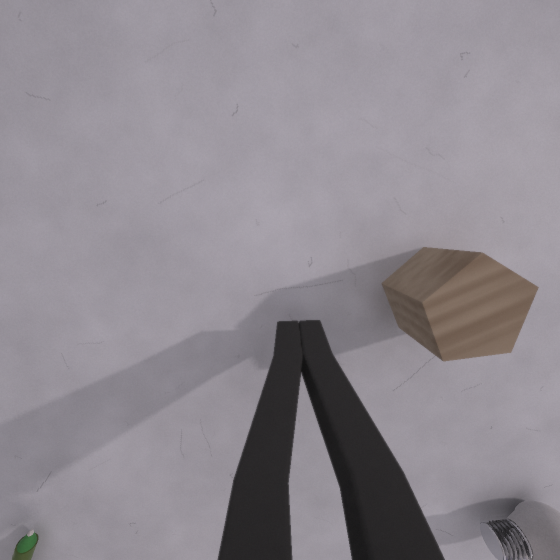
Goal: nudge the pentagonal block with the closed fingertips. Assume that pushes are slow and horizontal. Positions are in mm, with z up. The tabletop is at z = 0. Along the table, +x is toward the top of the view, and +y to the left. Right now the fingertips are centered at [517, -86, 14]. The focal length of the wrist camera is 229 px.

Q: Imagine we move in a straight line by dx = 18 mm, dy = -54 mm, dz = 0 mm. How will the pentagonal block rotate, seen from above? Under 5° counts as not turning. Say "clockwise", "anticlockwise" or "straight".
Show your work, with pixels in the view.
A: The push goes from [298, 332] to [411, 295].
In the view, it goes mostly right.
The center of mass is at [447, 300]. Projected to the push's height, it's at [442, 298].
The push's line passes above the center of mass.
Pushing right, above the center of mass, turns it clockwise.
Answer: clockwise

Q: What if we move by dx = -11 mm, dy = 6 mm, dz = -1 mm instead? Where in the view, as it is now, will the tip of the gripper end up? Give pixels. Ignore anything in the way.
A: [285, 351]

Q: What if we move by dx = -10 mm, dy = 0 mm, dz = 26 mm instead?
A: [304, 384]

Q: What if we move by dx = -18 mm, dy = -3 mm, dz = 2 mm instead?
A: [303, 367]

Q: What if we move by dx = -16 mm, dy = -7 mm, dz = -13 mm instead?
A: [308, 348]
